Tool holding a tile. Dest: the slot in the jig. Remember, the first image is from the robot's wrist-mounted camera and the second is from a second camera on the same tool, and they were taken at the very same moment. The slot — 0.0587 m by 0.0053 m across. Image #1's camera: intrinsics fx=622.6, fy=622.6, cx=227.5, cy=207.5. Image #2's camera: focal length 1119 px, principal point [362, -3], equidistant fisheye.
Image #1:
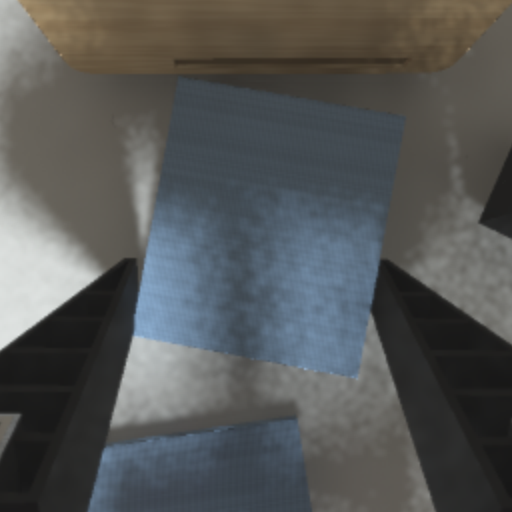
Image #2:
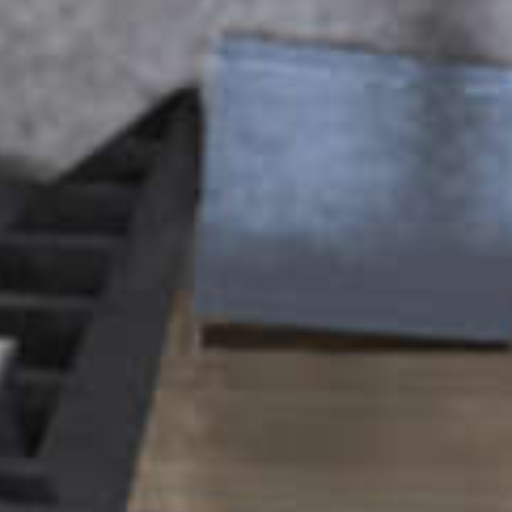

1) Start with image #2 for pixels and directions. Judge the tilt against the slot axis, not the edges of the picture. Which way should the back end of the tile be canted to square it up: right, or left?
It should be canted left.

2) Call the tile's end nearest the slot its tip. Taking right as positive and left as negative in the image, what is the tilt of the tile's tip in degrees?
-11°

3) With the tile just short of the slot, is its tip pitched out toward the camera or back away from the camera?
Out toward the camera
